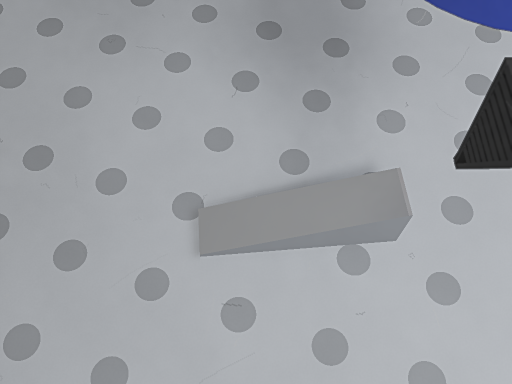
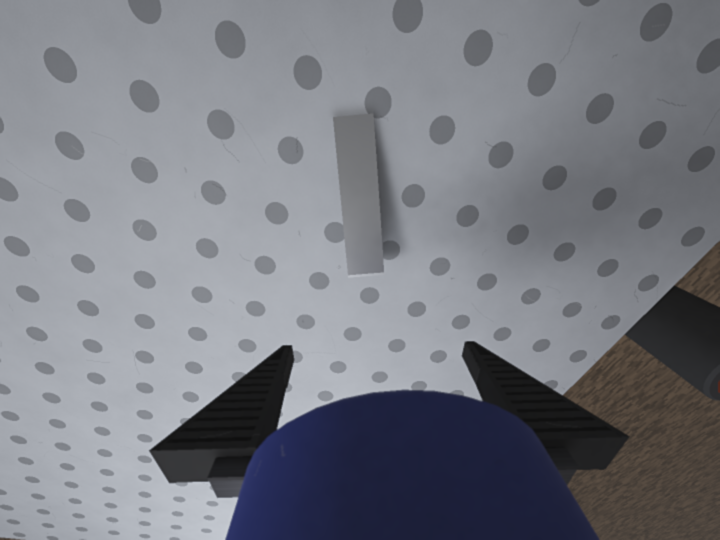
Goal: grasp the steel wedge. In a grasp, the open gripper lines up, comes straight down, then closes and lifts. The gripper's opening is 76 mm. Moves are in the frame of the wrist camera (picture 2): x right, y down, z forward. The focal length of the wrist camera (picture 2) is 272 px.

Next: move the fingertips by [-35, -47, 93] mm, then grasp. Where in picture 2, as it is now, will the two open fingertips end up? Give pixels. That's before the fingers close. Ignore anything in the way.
[278, 256] and [374, 255]

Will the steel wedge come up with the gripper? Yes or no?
No
